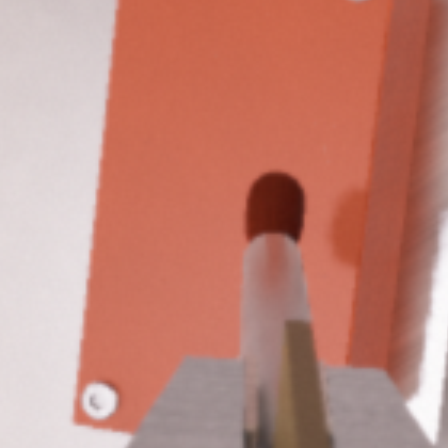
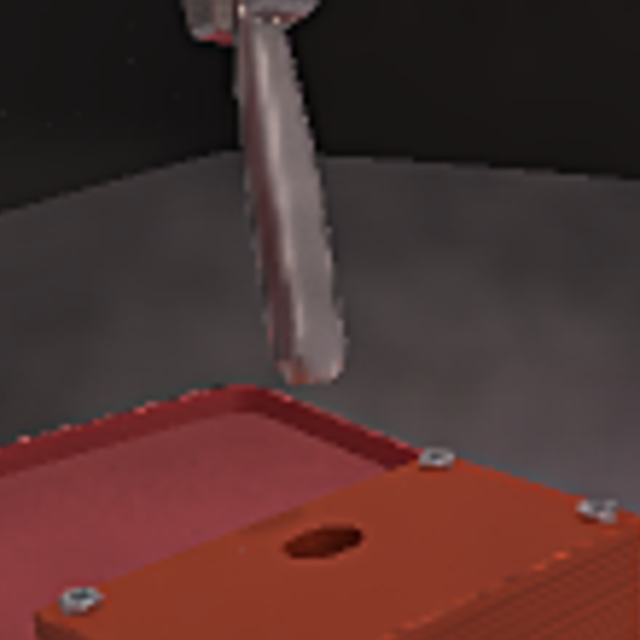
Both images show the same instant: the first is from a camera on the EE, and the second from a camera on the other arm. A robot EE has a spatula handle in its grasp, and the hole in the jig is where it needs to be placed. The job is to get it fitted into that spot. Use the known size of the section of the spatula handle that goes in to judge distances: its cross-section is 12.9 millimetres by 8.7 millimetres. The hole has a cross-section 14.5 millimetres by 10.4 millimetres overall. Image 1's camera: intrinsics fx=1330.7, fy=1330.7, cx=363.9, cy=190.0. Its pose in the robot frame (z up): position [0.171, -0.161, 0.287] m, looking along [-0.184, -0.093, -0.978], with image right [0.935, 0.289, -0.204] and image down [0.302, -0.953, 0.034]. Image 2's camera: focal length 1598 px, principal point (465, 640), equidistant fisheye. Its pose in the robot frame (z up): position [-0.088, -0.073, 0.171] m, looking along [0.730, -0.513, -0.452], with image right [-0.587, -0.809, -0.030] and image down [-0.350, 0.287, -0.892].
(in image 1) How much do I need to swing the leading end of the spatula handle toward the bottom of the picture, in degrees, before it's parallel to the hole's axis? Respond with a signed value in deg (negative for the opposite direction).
13
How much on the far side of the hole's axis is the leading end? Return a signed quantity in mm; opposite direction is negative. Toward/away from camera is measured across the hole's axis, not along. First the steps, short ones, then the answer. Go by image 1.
Image 1: leading end at (271, 268), hole at (274, 213)
Image 2: leading end at (314, 382), hole at (323, 542)
Let g be the gap along the axis, d the offset away from image 1's camera, and s the offset downward in image 1
s ≈ 8.3 mm
In image 1 it looks 2.1 mm out along the axis: 0.27 g + 0.96 d - 0.06 s = 2.1
In image 2 it looks 25.6 mm out along the axis: 0.92 g - 0.19 d + 0.35 s = 25.6
Solving: g = 23.8 mm, d = -4.0 mm
Answer: -4.0
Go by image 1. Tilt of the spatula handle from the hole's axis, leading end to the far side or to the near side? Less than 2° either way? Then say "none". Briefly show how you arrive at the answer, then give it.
Leading end at (271, 268)
50 mm back along its center line: (278, 381)
If it were straight, that would be at (151, 308)
The difference has a component of 96.5 px to the near side
At about 8.35 px/mm, that's 96.5 / 8.35 = 11.6 mm
Its back end leans asin(11.6 / 50) = 13° that way, so its leading end points to the far side
Answer: far side
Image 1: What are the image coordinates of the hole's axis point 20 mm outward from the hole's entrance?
(239, 220)
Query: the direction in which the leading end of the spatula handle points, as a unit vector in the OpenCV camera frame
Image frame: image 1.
[-0.08, -0.20, 0.98]
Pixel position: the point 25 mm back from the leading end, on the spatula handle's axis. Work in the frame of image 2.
(289, 229)
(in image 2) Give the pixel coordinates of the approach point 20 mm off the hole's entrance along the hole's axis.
(314, 424)
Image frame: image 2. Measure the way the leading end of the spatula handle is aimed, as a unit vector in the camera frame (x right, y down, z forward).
[0.15, 0.98, 0.15]
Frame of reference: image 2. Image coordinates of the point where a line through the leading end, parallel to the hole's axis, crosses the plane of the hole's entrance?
(323, 520)
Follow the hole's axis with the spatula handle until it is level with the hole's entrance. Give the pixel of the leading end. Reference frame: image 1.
(309, 255)
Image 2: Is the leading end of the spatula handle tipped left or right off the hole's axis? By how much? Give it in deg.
right, 5°
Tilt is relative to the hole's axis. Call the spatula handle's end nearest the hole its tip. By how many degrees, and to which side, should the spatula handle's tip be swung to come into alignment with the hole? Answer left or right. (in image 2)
5 degrees, left
